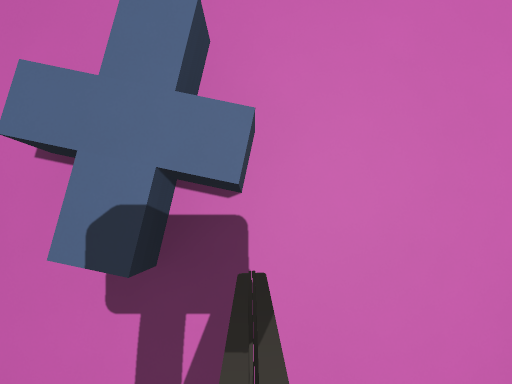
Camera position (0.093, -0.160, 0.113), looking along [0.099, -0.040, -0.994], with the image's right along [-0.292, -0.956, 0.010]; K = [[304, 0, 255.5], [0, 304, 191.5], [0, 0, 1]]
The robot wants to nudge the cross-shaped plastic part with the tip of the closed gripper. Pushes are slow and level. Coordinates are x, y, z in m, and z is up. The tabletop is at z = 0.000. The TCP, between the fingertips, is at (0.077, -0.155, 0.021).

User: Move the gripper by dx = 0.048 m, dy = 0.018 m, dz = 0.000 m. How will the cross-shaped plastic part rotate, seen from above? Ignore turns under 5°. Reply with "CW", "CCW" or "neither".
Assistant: neither

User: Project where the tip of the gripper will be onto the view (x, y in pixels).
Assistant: (149, 148)

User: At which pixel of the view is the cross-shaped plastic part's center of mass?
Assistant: (142, 132)

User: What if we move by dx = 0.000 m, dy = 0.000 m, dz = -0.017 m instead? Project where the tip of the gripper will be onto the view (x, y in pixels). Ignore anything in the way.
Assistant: (252, 273)

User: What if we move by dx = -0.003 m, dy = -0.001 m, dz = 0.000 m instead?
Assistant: (259, 292)
